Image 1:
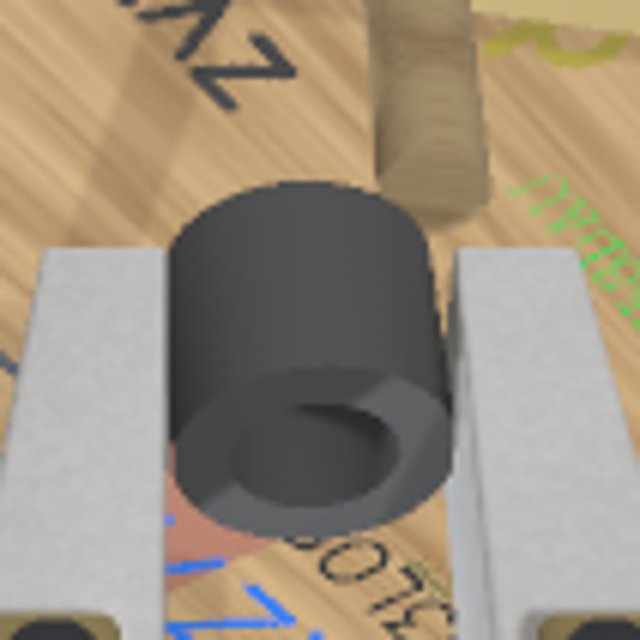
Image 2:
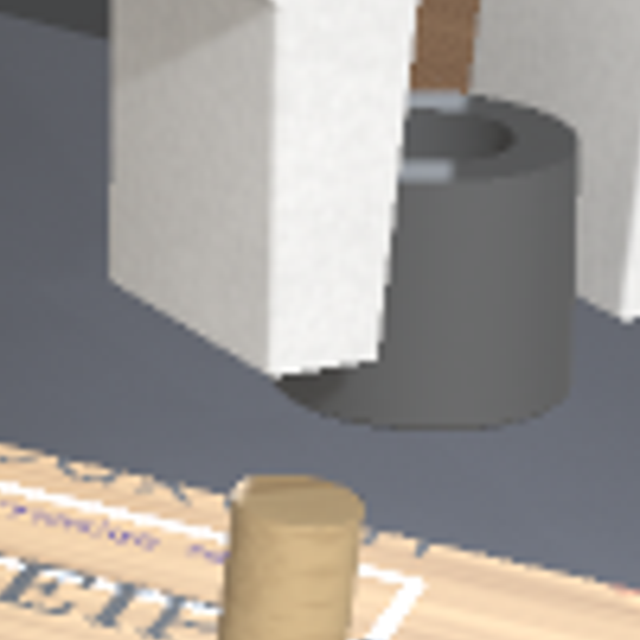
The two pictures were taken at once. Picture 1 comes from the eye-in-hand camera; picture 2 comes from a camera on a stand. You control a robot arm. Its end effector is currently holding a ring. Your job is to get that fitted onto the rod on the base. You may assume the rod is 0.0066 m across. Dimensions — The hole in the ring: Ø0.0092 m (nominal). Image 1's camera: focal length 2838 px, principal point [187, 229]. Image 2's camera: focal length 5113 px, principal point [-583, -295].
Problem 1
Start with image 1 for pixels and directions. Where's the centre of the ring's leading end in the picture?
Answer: [295, 269]
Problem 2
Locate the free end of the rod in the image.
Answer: [434, 192]
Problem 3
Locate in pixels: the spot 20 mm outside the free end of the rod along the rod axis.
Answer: [458, 453]
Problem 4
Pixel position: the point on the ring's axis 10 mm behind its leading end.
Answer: [310, 408]
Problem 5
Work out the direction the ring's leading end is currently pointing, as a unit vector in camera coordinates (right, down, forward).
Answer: [-0.05, -0.75, 0.66]
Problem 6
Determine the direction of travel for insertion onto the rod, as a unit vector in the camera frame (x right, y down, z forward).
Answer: [0.00, -0.69, 0.72]
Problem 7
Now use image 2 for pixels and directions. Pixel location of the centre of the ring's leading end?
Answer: [418, 380]
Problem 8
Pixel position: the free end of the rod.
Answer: [298, 500]
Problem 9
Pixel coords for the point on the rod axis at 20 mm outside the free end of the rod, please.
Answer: [341, 131]
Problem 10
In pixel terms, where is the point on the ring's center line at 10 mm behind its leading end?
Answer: [422, 196]
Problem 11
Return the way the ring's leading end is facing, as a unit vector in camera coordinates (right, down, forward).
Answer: [0.02, 0.98, 0.22]
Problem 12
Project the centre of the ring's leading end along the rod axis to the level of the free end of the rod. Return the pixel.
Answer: [407, 467]
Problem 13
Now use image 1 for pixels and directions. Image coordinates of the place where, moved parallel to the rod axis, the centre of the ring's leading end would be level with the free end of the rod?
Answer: [293, 209]
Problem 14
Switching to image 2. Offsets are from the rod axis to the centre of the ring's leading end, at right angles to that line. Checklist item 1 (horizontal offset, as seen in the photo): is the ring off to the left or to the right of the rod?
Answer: Right
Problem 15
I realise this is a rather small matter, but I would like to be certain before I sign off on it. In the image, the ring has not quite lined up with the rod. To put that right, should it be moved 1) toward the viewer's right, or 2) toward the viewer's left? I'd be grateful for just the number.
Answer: 2
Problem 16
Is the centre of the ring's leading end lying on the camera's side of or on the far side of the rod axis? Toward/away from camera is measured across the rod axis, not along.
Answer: far side
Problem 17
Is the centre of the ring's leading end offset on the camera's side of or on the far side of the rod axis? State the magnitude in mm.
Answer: far side, 6 mm
